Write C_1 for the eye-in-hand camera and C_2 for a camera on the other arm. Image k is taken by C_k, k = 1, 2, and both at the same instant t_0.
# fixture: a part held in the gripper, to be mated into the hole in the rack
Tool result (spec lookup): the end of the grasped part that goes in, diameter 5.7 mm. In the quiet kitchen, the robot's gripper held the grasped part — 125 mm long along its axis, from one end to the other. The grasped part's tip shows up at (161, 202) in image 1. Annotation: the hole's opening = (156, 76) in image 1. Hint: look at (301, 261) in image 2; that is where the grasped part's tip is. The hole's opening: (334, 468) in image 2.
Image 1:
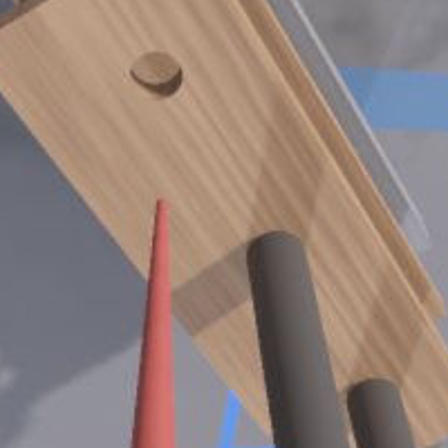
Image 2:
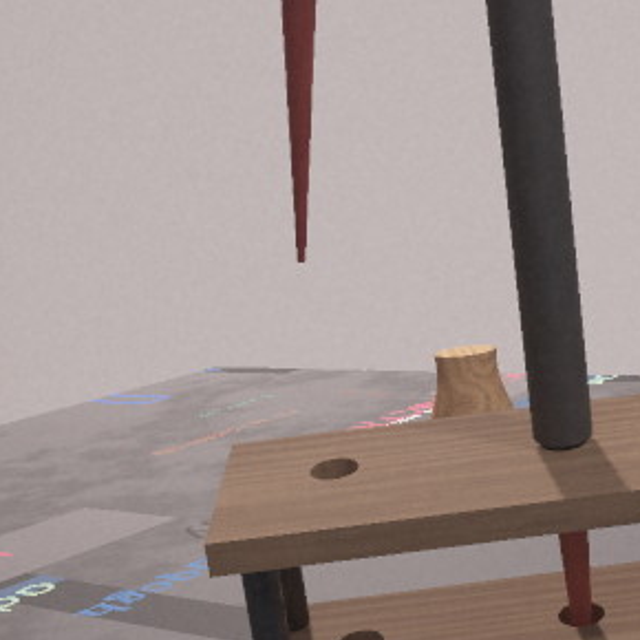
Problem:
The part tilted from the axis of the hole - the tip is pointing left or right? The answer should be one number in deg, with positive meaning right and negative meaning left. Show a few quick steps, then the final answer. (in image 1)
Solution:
Tip at (161, 202)
30 mm back along its center line: (153, 430)
If it were straight, that would be at (170, 385)
The difference has a component of 19.9 px left
At about 11.27 px/mm, that's 19.9 / 11.27 = 1.8 mm
Its back end leans asin(1.8 / 30) = 3° that way, so its tip points right
Answer: 3
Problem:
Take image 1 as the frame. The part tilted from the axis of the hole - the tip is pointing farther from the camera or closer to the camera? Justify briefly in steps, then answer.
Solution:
Tip at (161, 202)
30 mm back along its center line: (153, 430)
If it were straight, that would be at (170, 385)
The difference has a component of 48.9 px farther from the camera
At about 8.4 px/mm, that's 48.9 / 8.4 = 5.8 mm
Its back end leans asin(5.8 / 30) = 11° that way, so its tip points closer to the camera
Answer: Closer
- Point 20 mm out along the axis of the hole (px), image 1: (160, 152)
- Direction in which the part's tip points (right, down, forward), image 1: [0.00, -0.72, 0.69]
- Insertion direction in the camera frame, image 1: [-0.06, -0.57, 0.82]
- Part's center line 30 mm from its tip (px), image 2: (299, 49)
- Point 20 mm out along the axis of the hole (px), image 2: (314, 337)
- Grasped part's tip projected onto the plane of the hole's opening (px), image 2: (332, 469)
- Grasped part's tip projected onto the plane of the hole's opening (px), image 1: (155, 75)
